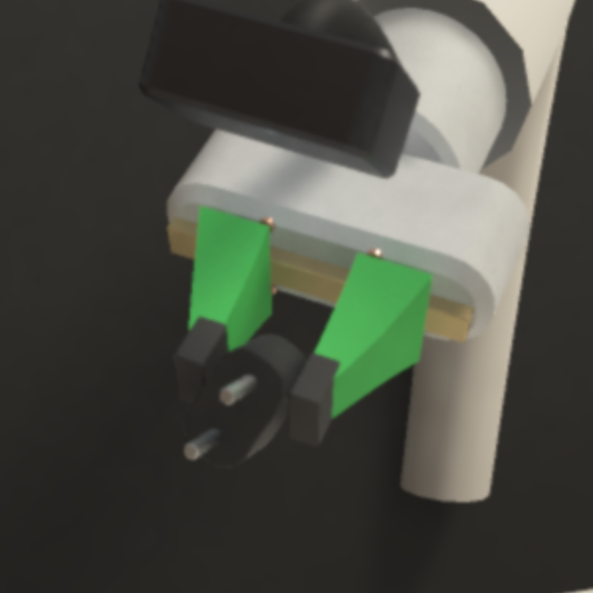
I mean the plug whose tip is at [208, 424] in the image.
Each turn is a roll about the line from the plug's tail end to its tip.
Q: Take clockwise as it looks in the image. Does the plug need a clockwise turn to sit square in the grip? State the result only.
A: No

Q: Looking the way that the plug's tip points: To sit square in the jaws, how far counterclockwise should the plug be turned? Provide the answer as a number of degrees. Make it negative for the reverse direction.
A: -20
